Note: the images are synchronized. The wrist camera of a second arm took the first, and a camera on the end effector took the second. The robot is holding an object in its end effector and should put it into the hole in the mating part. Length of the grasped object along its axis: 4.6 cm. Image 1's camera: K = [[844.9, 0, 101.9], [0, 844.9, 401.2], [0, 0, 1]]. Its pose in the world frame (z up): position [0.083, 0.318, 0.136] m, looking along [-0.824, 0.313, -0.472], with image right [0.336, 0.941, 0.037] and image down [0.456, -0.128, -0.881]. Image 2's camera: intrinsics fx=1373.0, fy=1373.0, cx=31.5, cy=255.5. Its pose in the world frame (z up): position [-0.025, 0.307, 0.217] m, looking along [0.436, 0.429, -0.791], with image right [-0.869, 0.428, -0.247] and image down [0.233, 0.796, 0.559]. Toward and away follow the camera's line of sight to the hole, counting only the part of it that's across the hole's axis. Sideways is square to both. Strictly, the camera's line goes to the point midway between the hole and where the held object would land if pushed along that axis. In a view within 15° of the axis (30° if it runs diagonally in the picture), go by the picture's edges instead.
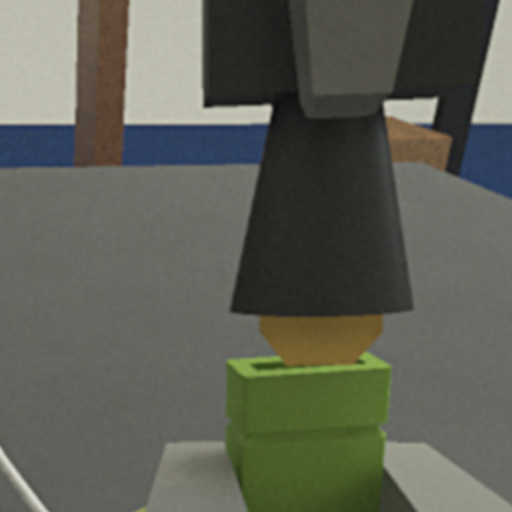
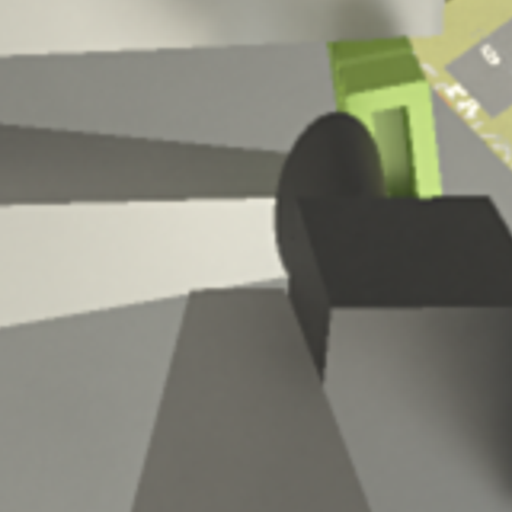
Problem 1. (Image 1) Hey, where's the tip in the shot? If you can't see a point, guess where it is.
(318, 364)

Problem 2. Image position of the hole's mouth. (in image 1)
(307, 363)

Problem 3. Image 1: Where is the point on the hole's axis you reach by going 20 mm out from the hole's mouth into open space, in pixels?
(315, 200)

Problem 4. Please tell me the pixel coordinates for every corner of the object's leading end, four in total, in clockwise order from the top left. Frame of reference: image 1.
(284, 363), (350, 362), (353, 365), (286, 365)

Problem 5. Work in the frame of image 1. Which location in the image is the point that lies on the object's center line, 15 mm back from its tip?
(323, 231)

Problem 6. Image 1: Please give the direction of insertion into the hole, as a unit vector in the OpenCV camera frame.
[0.03, 0.95, 0.31]

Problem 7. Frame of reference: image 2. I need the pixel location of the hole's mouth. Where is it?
(397, 170)

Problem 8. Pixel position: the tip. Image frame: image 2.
(318, 178)

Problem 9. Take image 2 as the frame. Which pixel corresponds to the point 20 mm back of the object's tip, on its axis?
(354, 279)

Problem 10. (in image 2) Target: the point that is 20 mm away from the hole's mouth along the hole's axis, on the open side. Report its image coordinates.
(430, 270)

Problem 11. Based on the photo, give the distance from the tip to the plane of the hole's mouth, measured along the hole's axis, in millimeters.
2.2 mm

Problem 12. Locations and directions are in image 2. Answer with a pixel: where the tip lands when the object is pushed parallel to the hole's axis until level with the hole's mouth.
(315, 168)

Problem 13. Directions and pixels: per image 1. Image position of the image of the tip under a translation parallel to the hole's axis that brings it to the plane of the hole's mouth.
(317, 382)

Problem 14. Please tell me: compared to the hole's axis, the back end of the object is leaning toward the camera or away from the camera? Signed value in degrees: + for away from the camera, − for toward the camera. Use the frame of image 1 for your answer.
3

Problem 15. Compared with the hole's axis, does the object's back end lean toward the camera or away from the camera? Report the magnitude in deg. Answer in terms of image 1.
Away, 3 degrees

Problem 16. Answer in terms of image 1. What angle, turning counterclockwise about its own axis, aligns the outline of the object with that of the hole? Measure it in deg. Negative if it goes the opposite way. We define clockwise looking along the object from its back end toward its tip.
13

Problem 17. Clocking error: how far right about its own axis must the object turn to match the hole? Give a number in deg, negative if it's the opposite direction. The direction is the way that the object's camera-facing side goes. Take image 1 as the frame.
13

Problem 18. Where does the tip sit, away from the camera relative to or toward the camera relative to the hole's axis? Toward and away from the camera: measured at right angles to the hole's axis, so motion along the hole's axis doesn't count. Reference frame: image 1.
Toward

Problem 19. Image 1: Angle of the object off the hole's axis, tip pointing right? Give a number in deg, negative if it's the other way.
1
